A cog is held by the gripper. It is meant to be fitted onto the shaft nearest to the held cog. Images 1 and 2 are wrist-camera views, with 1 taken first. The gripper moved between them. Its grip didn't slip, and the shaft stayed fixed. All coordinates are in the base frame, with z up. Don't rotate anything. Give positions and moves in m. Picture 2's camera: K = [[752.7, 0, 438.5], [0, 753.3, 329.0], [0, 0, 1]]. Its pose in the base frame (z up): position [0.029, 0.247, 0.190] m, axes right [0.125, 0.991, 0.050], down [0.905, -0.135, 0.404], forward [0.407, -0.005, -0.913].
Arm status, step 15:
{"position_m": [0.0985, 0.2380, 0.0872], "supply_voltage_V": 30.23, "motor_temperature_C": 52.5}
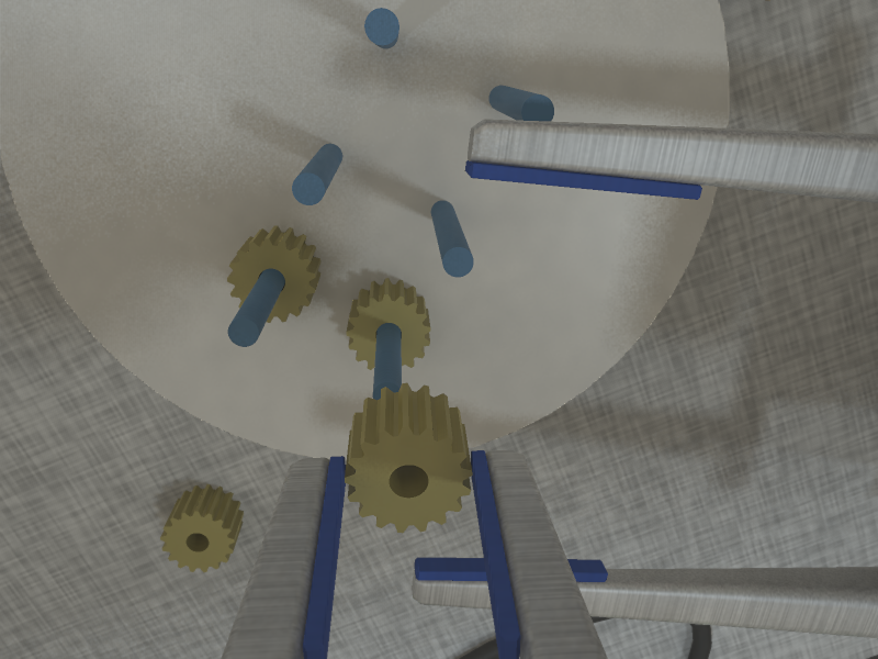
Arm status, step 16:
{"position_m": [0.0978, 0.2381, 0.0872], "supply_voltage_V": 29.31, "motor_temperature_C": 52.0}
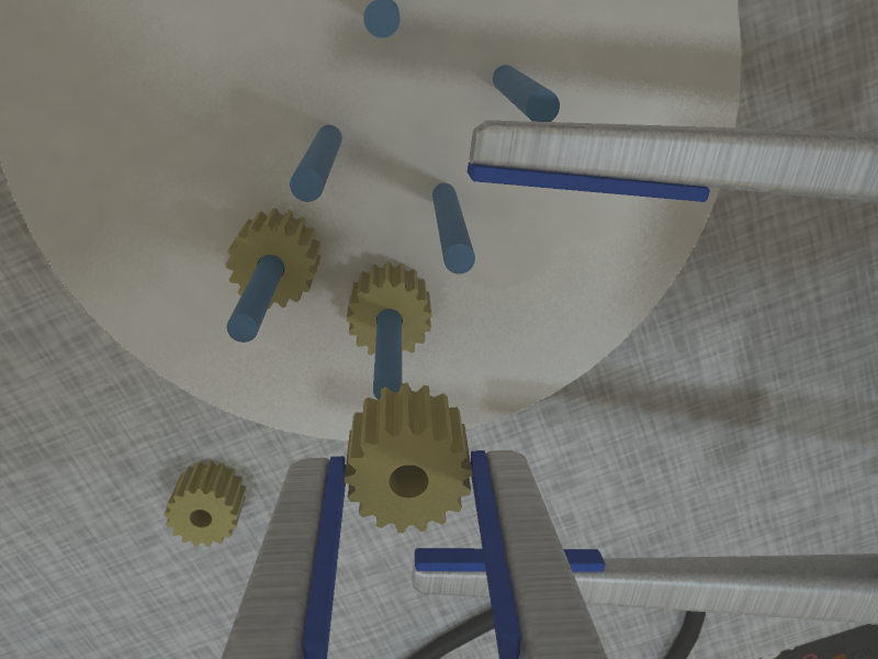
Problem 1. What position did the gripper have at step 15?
[0.0985, 0.2380, 0.0872]
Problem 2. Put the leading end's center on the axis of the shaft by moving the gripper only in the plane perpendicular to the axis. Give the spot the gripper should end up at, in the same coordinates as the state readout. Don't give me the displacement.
[0.0976, 0.2344, 0.0872]
